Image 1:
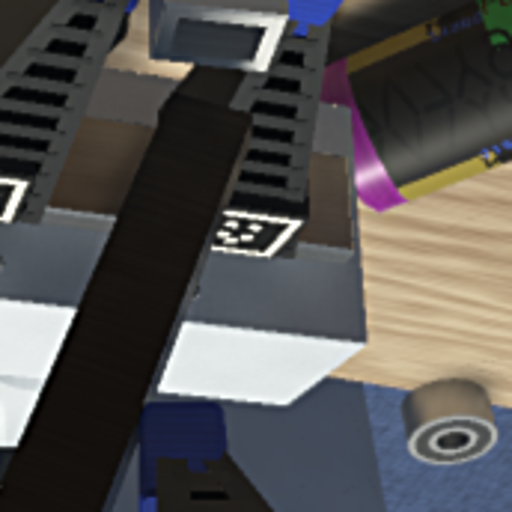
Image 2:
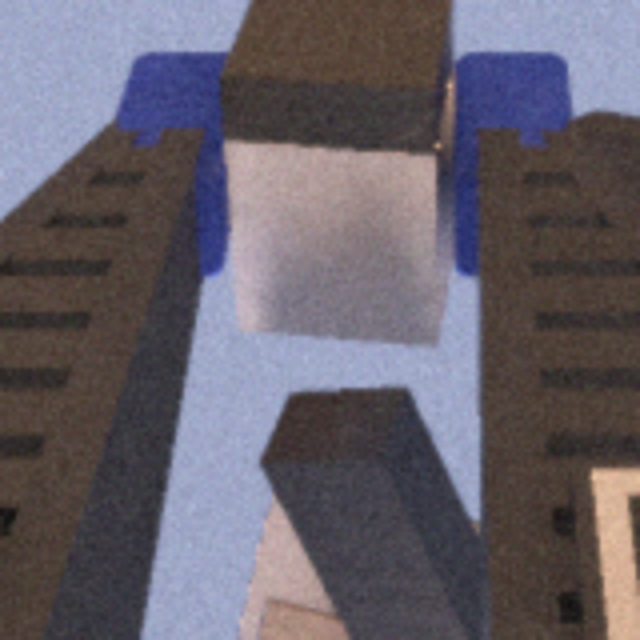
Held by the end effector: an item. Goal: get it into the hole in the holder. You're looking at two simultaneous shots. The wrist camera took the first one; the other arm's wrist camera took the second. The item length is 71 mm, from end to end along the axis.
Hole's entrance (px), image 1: (217, 40)
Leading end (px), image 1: (211, 119)
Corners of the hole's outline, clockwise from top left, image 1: (178, 17), (267, 27), (253, 62), (168, 53)
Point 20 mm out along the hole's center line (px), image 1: (221, 178)
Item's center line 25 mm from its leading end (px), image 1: (144, 284)
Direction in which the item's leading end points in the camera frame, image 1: [0.34, -0.75, 0.56]
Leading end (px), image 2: (333, 424)
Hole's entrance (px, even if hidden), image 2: (351, 287)
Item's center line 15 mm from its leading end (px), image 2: (401, 560)
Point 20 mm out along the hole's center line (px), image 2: (358, 473)
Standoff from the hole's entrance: 7.5 mm
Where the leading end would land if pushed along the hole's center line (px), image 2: (329, 349)
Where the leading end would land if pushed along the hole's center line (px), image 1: (209, 71)

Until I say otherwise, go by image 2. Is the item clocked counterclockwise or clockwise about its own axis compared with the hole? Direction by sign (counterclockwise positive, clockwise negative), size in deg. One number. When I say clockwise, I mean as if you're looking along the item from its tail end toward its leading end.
9

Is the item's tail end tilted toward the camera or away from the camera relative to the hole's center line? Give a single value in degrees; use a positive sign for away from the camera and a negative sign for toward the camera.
-4

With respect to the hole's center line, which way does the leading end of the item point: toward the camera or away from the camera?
Away

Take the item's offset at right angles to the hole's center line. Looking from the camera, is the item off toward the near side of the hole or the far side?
Near side

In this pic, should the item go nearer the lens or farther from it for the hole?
Farther

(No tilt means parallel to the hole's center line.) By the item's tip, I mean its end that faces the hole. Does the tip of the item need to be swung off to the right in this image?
Yes.

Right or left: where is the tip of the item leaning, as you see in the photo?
left
